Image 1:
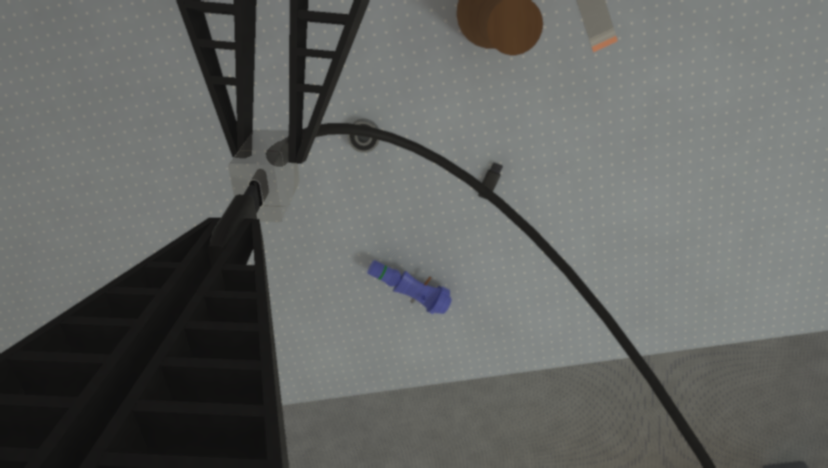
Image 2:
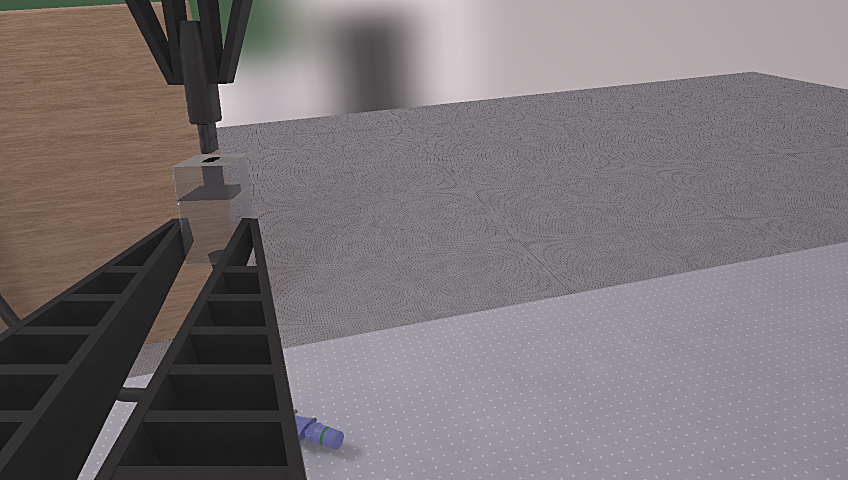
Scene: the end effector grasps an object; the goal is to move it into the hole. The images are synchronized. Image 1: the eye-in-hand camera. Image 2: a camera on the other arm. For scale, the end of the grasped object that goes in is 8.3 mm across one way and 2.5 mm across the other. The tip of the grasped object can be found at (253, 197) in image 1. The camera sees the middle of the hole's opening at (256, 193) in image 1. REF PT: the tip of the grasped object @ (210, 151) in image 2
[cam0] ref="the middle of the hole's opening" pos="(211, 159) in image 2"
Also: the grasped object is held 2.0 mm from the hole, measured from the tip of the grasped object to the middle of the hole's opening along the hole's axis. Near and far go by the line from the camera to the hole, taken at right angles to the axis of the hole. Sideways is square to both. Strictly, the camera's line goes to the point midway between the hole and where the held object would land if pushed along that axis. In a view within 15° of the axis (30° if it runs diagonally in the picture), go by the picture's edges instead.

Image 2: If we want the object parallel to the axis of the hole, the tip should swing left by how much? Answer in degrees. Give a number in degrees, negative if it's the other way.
0.0

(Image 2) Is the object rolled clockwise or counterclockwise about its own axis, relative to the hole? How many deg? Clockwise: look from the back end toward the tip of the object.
0.0°
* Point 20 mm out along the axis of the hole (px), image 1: (233, 233)
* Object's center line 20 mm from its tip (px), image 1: (231, 237)
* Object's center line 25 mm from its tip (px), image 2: (196, 42)
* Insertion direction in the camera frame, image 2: [0.02, 0.96, 0.29]
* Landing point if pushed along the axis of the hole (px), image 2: (211, 159)
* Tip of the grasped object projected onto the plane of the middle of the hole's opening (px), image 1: (256, 193)

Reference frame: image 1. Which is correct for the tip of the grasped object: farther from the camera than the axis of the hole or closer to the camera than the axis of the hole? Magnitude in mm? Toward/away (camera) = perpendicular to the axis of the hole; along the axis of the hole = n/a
0 mm
